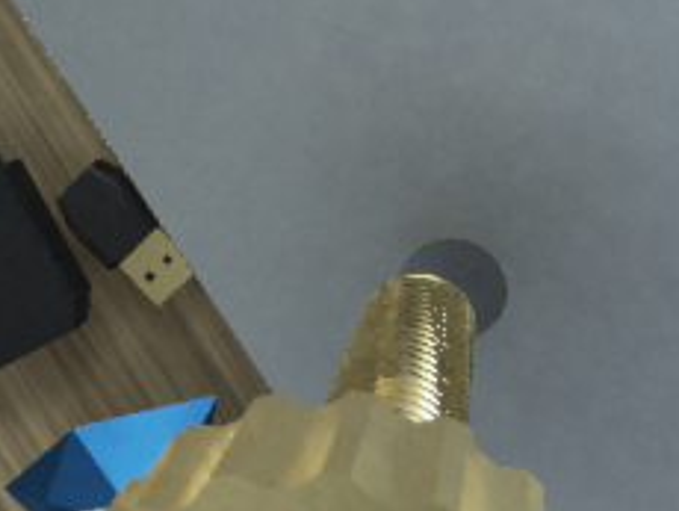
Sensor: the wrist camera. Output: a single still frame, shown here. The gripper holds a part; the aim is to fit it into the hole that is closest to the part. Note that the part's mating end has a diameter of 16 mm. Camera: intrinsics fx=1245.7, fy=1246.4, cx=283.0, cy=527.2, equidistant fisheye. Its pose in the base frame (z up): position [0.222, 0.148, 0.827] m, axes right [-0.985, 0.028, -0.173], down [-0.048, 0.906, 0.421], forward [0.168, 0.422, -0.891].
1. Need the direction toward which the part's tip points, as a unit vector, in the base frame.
[0.00, 0.00, -1.00]
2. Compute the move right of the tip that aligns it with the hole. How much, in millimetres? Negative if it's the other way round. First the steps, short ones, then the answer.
Tip at (419, 327), hole at (451, 292)
Gap along the axis ≈ 20.8 mm
Pushed straight in, it lands at (429, 290)
Its miss has a component of 22.5 px left
Scale that way ≈ 6.62 px/mm
Offset = 22.5 / 6.62 = 3.4 mm
Answer: +3.4
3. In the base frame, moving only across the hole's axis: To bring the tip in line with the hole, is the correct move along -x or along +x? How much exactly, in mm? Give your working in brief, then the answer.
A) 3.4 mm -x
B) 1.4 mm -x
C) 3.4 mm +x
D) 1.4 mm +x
Move right ≈ 3.4 mm, along [-1.00, 0.03, 0.00]
Move toward the bottom of the picture ≈ 0.2 mm, along [0.03, 1.00, 0.00]
x: 3.4 × -1.0 + 0.2 × 0.03 = -3.4 mm
Answer: A
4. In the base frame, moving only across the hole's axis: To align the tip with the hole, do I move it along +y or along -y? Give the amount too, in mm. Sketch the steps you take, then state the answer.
Move right ≈ 3.4 mm, along [-1.00, 0.03, 0.00]
Move toward the bottom of the picture ≈ 0.2 mm, along [0.03, 1.00, 0.00]
y: 3.4 × 0.03 + 0.2 × 1.0 = 0.3 mm
Answer: +y, 0.3 mm
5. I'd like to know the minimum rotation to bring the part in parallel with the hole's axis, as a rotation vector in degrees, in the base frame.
[0, 0, 0]
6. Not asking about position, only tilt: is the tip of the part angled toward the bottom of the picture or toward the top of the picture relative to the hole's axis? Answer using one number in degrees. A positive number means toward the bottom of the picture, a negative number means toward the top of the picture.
0
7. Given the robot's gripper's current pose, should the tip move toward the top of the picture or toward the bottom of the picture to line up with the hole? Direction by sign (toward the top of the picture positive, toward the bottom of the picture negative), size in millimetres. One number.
-0.2
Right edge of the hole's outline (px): (507, 296)
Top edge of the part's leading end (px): (421, 276)
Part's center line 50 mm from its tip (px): (382, 466)
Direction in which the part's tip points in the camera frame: [0.17, -0.42, 0.89]
